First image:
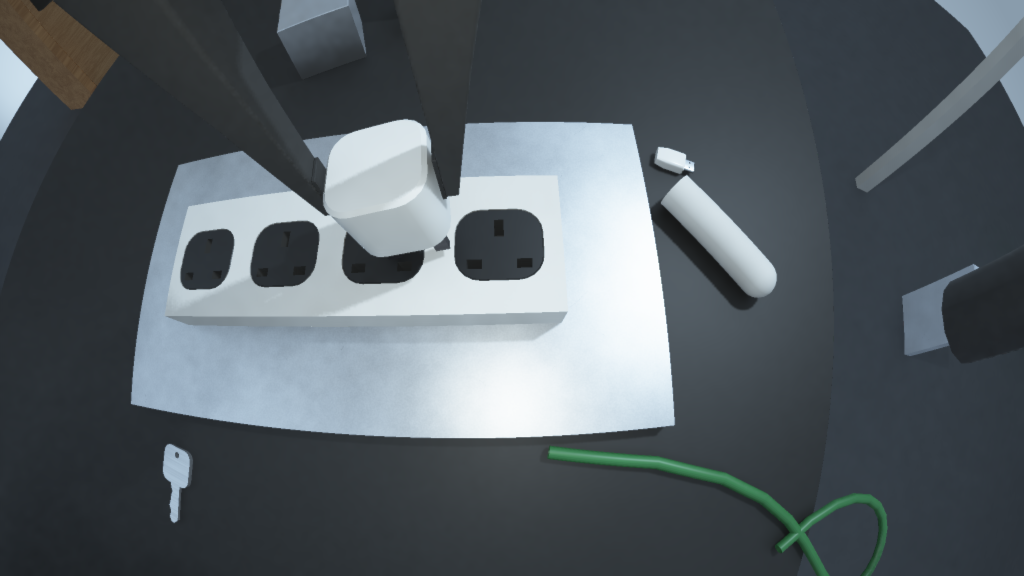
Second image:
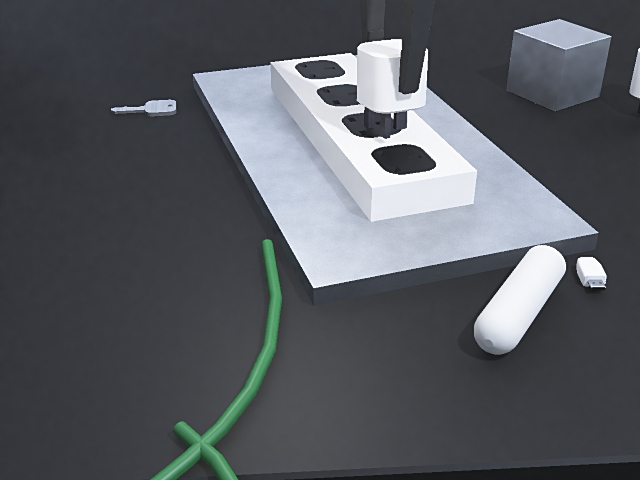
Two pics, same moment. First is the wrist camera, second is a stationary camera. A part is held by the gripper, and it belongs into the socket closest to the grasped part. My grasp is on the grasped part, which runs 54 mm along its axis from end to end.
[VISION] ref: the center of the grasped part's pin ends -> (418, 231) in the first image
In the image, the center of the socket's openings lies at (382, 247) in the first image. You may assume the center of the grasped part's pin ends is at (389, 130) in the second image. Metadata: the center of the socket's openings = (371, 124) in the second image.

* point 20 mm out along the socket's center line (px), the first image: (369, 229)
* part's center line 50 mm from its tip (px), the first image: (375, 169)
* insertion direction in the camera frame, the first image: [-0.01, 0.29, 0.96]
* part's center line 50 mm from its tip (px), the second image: (392, 52)
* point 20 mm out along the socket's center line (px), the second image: (372, 95)
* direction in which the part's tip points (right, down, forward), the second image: [0.01, 0.90, 0.44]
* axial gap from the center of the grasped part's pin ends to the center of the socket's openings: 2.2 mm
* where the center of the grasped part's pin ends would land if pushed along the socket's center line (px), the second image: (389, 133)
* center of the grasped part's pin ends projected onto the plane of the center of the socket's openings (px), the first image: (419, 233)
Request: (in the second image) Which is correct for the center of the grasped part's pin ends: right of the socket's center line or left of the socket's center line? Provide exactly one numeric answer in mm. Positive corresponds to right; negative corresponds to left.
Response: 12.3
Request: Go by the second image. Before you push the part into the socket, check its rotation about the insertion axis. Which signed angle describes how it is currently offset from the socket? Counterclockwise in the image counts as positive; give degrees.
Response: +5.8°
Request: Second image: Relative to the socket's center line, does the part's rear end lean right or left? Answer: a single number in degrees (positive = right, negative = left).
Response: -1.1
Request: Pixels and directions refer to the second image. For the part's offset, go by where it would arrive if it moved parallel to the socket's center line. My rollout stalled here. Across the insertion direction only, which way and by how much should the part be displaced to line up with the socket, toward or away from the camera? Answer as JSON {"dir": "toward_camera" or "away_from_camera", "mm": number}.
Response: {"dir": "away_from_camera", "mm": 13.3}
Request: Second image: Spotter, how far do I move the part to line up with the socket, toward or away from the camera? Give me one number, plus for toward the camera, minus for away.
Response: -13.3 mm
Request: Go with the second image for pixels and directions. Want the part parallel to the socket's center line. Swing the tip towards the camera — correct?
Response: no
